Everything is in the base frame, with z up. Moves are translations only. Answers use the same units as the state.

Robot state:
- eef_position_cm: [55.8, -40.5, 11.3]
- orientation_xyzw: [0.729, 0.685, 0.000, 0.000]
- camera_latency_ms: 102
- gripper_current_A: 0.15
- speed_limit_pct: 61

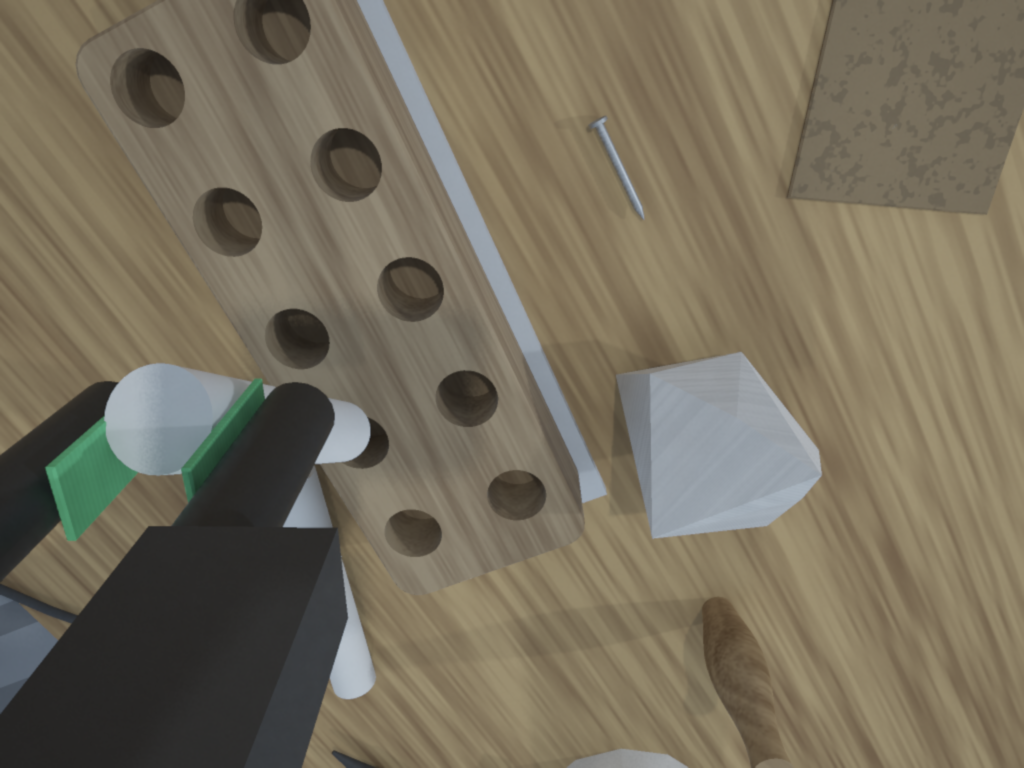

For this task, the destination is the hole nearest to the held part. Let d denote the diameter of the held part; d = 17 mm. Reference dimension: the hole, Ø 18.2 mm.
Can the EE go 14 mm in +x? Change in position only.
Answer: [1.4, 0.0, 0.0]
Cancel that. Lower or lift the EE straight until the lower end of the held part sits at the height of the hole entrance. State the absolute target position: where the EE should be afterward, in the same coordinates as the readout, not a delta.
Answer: [55.8, -40.5, 10.3]
